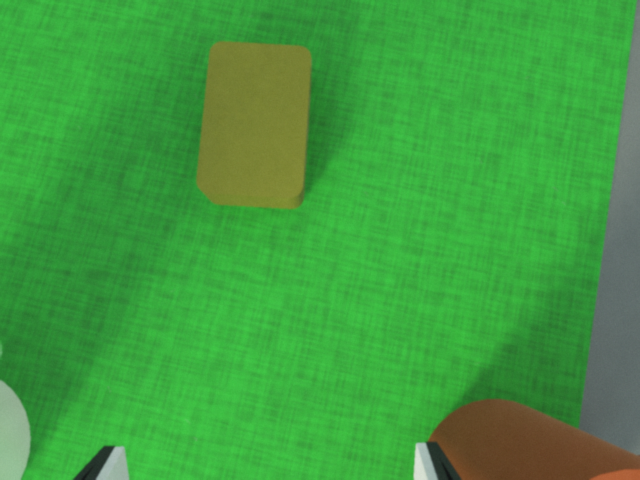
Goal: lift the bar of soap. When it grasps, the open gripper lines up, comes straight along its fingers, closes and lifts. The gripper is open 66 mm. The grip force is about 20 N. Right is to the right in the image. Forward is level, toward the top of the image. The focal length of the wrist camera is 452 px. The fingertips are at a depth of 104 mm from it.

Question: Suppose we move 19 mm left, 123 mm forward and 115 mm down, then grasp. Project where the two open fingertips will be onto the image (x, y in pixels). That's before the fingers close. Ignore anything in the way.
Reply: (195, 139) and (321, 139)

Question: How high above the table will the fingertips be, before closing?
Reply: 15 mm

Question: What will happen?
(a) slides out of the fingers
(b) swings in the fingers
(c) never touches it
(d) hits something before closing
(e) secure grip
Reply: e

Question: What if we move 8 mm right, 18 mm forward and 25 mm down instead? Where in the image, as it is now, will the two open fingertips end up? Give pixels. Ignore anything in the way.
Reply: (195, 369) and (421, 367)

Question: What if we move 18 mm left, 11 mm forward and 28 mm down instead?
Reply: (106, 392) and (330, 390)
